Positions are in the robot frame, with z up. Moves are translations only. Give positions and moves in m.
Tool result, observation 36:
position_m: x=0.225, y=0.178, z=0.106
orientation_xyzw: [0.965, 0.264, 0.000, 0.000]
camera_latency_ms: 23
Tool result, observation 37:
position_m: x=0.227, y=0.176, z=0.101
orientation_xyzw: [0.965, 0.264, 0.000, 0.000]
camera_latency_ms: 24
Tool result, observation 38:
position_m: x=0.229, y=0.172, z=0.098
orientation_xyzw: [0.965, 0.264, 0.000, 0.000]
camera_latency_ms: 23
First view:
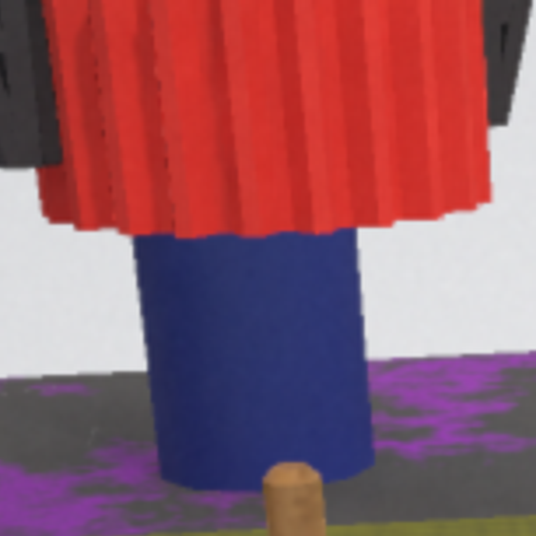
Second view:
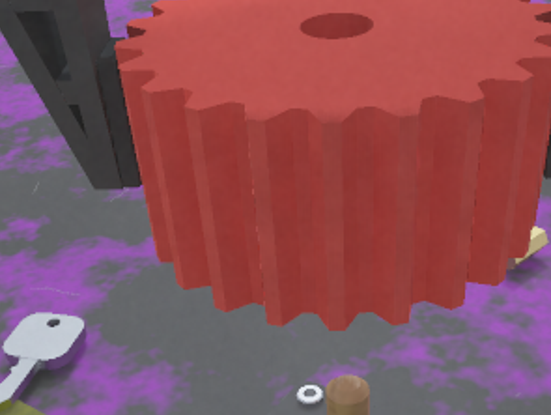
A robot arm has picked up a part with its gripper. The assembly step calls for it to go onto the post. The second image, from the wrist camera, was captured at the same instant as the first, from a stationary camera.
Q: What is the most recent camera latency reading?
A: 23 ms
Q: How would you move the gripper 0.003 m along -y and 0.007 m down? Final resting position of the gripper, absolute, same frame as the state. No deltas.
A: x=0.229, y=0.169, z=0.091
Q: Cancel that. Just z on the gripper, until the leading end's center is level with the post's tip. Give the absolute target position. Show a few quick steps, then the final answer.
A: Now at x=0.229, y=0.172, z=0.098
Move by x=0.000, y=0.000, z=-0.030
x: 0.229 + 0.000 = 0.229
y: 0.172 + 0.000 = 0.172
z: 0.098 - 0.030 = 0.068
=> x=0.229, y=0.172, z=0.068
